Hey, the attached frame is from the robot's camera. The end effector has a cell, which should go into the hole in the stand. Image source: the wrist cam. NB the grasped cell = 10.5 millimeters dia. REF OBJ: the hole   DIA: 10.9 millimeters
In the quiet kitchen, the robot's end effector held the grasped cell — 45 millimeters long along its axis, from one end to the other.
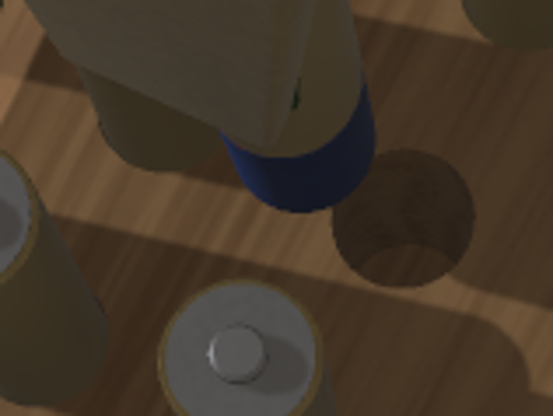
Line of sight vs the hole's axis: 22°
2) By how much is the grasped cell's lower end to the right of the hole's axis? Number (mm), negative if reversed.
-6.6
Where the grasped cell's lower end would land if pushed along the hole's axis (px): (310, 180)
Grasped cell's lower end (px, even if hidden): (304, 142)
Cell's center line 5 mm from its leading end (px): (296, 118)
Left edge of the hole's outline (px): (331, 228)
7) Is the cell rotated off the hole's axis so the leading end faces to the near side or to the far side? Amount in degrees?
4° to the far side
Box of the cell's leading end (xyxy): [236, 73, 373, 212]
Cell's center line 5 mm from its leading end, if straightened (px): (299, 112)
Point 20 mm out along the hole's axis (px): (396, 101)
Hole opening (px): (403, 218)
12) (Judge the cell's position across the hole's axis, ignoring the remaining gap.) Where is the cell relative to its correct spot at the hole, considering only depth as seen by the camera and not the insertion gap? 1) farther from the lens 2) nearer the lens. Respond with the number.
1
